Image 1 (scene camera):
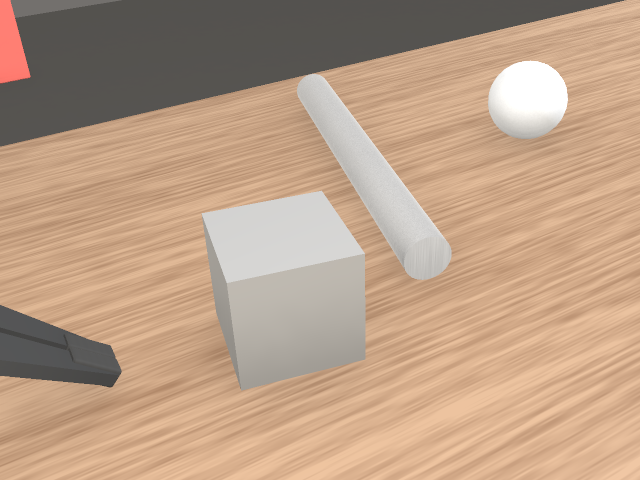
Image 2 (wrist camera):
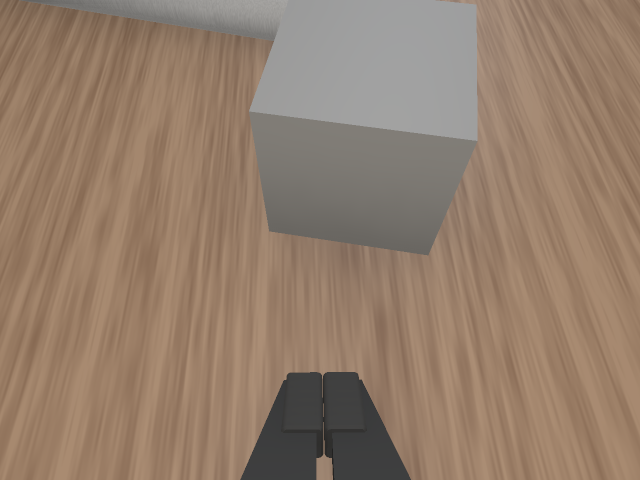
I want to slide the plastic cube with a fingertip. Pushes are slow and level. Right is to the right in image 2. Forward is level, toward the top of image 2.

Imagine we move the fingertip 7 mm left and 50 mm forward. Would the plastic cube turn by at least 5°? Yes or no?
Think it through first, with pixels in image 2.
The push goes from [322, 385] to [298, 206].
In image 2, it goes mostly up.
The center of mass is at [364, 127]. Projected to the push's height, it's at [358, 171].
The push's line passes left of the center of mass.
Pushing up, left of the center of mass, turns it clockwise.
Answer: Yes
